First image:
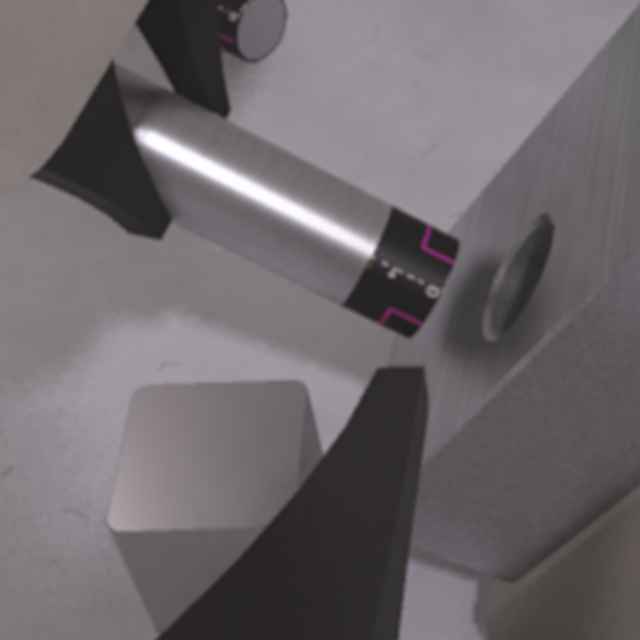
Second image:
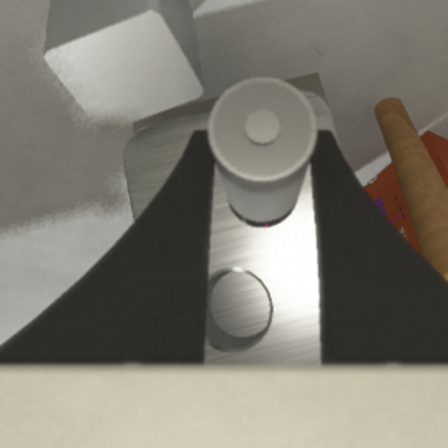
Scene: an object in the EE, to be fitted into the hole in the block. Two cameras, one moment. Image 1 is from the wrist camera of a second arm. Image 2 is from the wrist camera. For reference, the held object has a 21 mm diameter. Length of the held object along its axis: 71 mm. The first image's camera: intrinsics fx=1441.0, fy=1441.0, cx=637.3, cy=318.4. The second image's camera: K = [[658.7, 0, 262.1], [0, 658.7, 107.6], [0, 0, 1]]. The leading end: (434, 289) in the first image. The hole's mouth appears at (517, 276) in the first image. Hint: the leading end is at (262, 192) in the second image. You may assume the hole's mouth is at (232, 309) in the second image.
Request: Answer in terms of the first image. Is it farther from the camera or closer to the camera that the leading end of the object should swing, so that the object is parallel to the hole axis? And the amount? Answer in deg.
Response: 6° farther

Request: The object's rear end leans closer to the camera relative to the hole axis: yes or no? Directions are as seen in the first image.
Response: no

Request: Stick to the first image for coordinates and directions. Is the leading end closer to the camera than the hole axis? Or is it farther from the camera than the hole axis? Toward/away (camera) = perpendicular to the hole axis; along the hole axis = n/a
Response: farther

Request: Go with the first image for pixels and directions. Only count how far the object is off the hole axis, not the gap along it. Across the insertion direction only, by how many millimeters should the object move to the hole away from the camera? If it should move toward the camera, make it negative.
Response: -33.3 mm

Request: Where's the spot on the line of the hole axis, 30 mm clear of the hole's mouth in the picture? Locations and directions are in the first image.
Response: (355, 197)

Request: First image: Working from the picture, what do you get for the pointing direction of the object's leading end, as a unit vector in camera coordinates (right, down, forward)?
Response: [0.85, 0.44, 0.28]

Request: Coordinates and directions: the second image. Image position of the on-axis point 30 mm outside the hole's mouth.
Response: (218, 318)

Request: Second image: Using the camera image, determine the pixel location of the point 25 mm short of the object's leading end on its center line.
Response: (262, 175)

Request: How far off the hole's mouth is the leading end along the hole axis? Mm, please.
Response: 3.4 mm

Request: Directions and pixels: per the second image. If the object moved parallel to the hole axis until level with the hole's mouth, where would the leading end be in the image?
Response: (263, 193)

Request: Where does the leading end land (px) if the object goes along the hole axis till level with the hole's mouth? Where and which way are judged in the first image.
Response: (450, 297)

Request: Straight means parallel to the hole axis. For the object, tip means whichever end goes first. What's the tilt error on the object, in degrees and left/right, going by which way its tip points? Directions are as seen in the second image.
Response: 4° left

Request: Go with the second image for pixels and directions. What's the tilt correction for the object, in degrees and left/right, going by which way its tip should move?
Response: 4° right
